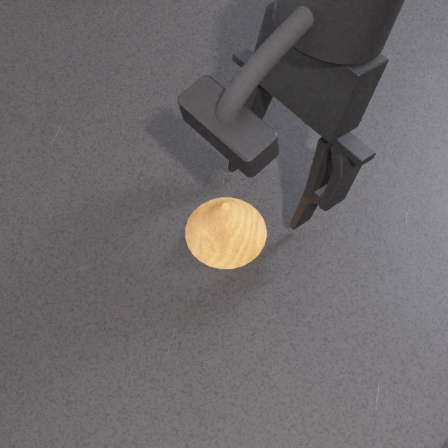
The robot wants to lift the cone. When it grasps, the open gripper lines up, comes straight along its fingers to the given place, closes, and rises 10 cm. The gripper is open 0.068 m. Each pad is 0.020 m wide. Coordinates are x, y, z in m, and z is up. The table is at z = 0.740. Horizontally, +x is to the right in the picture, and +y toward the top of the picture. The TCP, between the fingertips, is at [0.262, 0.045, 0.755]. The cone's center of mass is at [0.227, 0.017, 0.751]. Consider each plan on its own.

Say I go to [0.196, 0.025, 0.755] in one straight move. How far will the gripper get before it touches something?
About 0.038 m

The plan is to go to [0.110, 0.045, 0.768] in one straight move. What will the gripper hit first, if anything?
The cone

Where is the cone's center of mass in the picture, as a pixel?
[225, 225]
